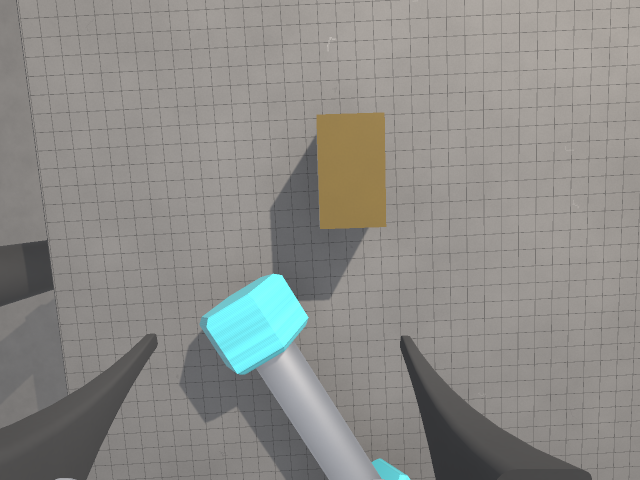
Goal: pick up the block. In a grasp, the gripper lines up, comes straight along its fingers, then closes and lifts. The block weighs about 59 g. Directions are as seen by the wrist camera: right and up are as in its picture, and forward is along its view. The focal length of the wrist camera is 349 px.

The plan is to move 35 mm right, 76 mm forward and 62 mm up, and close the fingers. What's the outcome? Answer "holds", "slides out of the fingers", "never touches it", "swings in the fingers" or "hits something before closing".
holds

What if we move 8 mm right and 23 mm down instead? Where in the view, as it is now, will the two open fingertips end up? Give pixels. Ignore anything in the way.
(185, 423) and (428, 424)

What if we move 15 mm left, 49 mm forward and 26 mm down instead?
(176, 369) and (337, 370)
